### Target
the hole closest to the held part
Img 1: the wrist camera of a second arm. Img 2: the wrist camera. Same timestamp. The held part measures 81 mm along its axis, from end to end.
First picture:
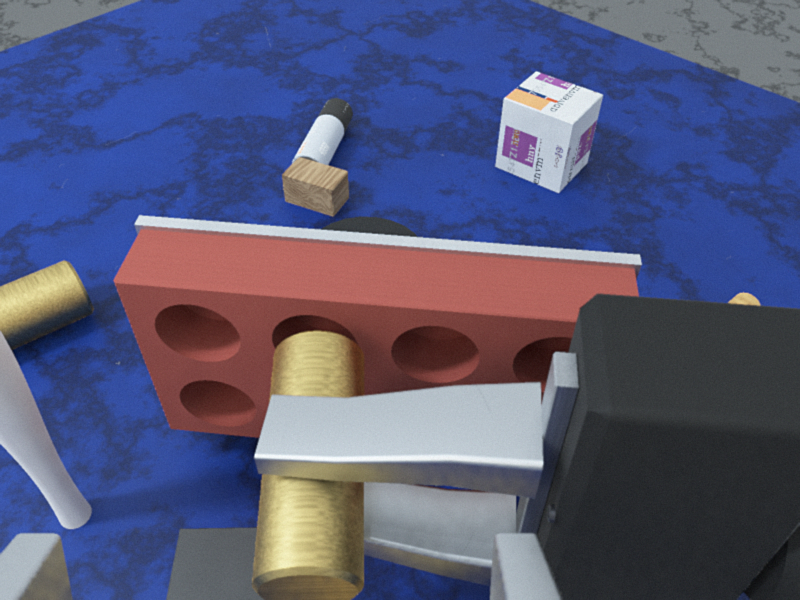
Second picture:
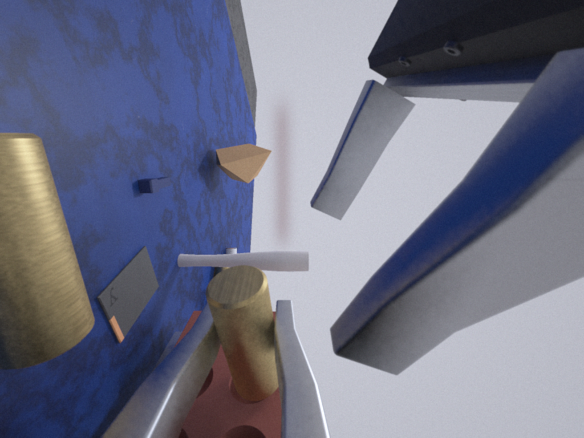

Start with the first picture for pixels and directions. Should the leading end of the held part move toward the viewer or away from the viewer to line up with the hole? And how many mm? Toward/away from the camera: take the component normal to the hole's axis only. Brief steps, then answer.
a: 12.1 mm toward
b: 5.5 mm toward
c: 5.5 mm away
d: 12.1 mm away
The first picture: tip at [319, 354], hole at [315, 344]
The second picture: tip at [258, 376], hole at [252, 380]
Let g be the gap along the axis, d the offset away from the first picture's camera, and s the offset to the right in the first picture
s ≈ 2.4 mm
In the first picture it looks 3.0 mm out along the axis: 0.78 g + 0.63 d = 3.0
In the second picture it looks 3.9 mm across the axis (right is positive): -0.9 d - 0.43 s = 3.9
Solving: g = 8.3 mm, d = -5.5 mm
So: c
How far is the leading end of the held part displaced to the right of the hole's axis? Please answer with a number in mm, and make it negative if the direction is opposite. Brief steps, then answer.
Tip at [319, 354], hole at [315, 344]
Gap along the axis ≈ 8.3 mm
Pushed straight in, it lands at [323, 336]
Its miss has a component of 6.6 px to the right
Scale that way ≈ 2.79 px/mm
Offset = 6.6 / 2.79 = 2.4 mm
So: +2.4
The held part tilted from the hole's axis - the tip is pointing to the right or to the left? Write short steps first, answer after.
Tip at [319, 354]
50 mm back along its center line: [312, 488]
If it were straight, that would be at [289, 481]
The difference has a component of 24.8 px to the right
At about 3.29 px/mm, that's 24.8 / 3.29 = 7.5 mm
Its back end leans asin(7.5 / 50) = 9° that way, so its tip points to the left
So: Left
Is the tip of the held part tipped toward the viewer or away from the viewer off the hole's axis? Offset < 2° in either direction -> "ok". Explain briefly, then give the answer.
If it were straight, the held part would be seen about 52° from end-on
It's seen about 55° from end-on
Its back end leans 55 - 52 = 3° away from the viewer, so its tip points toward the viewer
So: Toward
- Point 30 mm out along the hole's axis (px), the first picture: [298, 412]
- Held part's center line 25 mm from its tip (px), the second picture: [252, 352]
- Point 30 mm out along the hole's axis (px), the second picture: [250, 346]
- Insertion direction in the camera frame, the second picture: [0.00, 0.94, 0.35]
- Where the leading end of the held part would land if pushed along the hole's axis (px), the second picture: [259, 385]
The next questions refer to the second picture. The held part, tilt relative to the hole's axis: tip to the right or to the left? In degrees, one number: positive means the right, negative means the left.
+6
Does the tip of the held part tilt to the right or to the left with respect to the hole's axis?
Right
